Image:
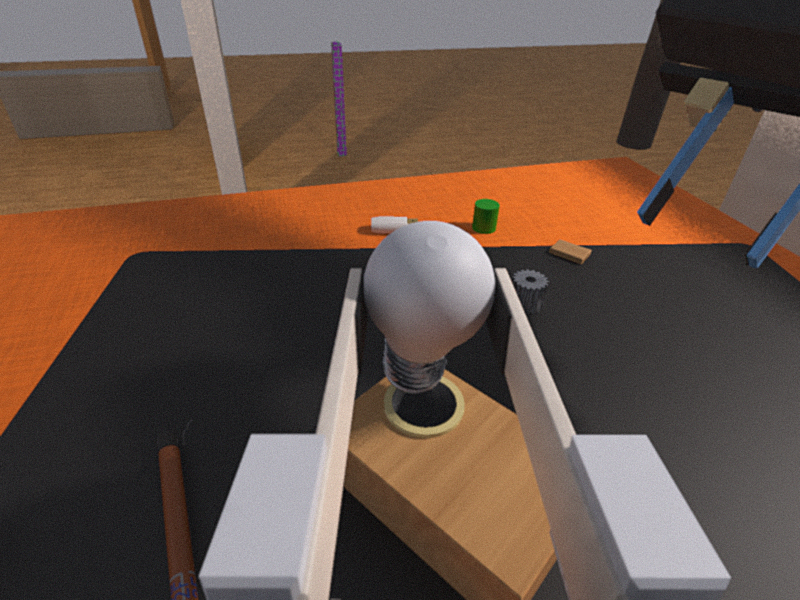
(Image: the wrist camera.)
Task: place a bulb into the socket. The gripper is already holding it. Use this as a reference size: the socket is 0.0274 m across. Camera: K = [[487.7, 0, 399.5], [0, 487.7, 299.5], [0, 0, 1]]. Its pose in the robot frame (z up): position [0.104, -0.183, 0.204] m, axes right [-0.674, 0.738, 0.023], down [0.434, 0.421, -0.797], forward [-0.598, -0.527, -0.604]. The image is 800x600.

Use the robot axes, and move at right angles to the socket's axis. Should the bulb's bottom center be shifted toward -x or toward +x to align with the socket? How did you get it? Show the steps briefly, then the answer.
Move to the right ≈ 5.5 mm, along [-0.61, 0.79, 0.00]
Move further from the camera ≈ -7.5 mm, along [-0.79, -0.61, 0.00]
x: 5.5 × -0.61 + -7.5 × -0.79 = 2.6 mm
=> +x

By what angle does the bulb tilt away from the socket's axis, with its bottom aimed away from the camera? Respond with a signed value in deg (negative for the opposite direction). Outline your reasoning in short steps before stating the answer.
Bottom at (413, 366)
50 mm back along its center line: (427, 293)
If it were straight, that would be at (418, 266)
The difference has a component of 21.9 px nearer to the camera
At about 1.65 px/mm, that's 21.9 / 1.65 = 13.3 mm
Its back end leans asin(13.3 / 50) = 15° that way, so its bottom points further from the camera
=> 15

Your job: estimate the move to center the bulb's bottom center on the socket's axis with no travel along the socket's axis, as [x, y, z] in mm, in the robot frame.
[2.5, 9.0, 0.0]

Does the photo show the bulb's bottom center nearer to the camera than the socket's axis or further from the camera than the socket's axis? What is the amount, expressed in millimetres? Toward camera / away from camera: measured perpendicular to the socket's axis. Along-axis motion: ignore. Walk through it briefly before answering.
Bottom at (413, 366), socket at (424, 401)
Gap along the axis ≈ 12.2 mm
Pushed straight in, it lands at (412, 387)
Its miss has a component of 13.3 px further from the camera
Scale that way ≈ 1.78 px/mm
Offset = 13.3 / 1.78 = 7.5 mm
=> 7.5 mm further

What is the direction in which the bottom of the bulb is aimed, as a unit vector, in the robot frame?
[-0.17, -0.22, -0.96]

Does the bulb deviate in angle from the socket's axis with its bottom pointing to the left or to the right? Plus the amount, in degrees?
4° left
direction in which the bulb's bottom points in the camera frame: [-0.07, 0.60, 0.80]
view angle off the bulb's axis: 30°
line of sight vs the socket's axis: 41°
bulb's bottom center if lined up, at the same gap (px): (425, 381)
